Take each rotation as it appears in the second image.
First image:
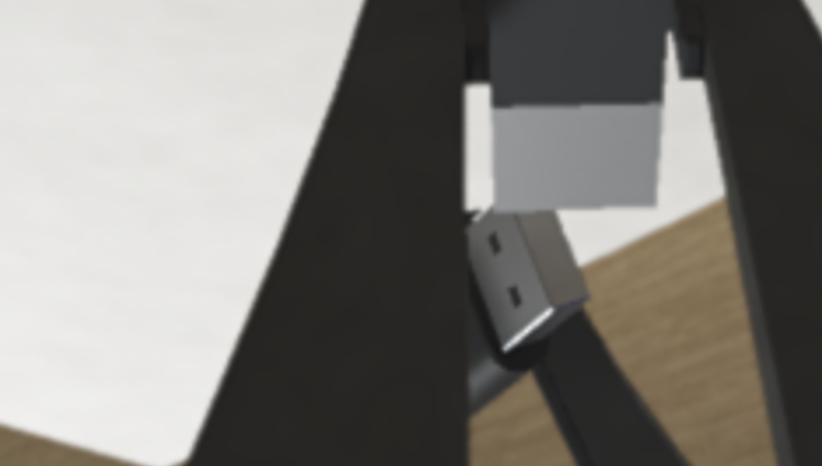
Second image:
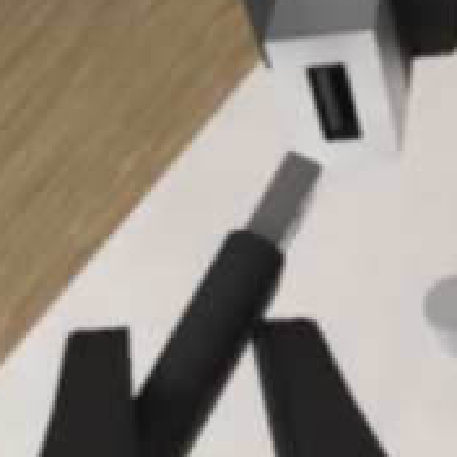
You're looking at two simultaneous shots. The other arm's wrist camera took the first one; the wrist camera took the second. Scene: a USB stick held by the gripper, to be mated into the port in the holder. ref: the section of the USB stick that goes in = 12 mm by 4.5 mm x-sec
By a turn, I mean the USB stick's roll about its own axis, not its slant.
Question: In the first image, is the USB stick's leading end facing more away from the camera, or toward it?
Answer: Toward
